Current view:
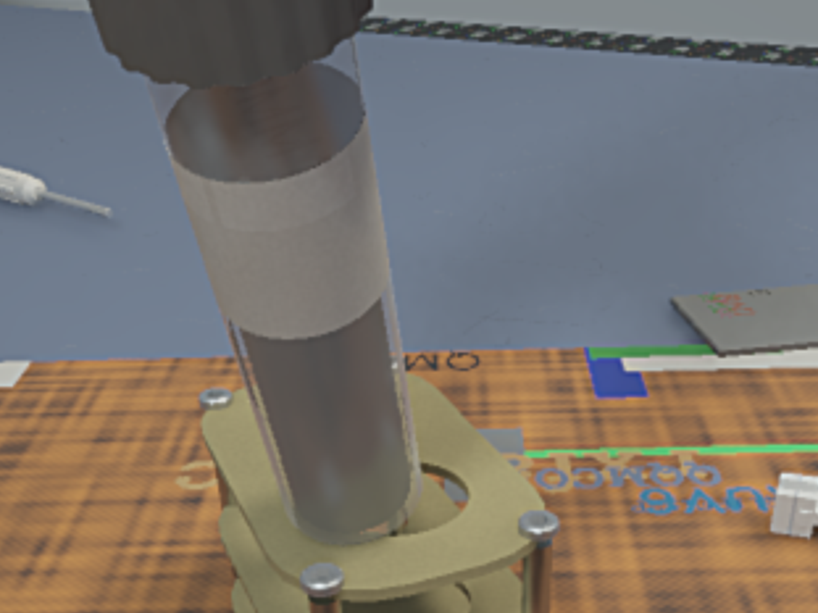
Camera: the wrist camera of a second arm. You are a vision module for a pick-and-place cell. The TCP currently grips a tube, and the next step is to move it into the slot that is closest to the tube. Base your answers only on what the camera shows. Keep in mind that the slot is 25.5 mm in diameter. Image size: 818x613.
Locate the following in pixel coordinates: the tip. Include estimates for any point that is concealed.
(352, 491)
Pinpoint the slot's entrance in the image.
(395, 496)
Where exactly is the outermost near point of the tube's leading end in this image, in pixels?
(358, 542)
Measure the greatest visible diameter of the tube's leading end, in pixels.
126 px
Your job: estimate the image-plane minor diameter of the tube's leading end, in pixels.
97 px
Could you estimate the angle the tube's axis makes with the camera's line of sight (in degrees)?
39.6°
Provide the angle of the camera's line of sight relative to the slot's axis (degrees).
59.8°
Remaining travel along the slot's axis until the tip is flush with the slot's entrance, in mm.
4.0 mm
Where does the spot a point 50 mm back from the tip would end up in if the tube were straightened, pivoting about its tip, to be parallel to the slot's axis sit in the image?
(325, 180)
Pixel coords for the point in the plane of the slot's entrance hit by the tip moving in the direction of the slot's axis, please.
(354, 512)
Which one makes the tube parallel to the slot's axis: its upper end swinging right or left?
Right
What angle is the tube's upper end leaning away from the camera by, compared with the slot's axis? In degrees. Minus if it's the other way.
-21.0
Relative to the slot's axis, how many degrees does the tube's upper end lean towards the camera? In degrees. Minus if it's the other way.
21.0
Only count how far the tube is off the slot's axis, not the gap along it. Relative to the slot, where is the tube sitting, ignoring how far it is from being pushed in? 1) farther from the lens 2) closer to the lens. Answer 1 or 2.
2
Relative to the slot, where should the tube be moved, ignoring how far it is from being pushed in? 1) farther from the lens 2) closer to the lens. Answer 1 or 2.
1
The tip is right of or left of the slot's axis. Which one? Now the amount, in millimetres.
Left, 7.1 mm
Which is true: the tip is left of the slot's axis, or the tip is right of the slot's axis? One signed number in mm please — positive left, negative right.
7.1
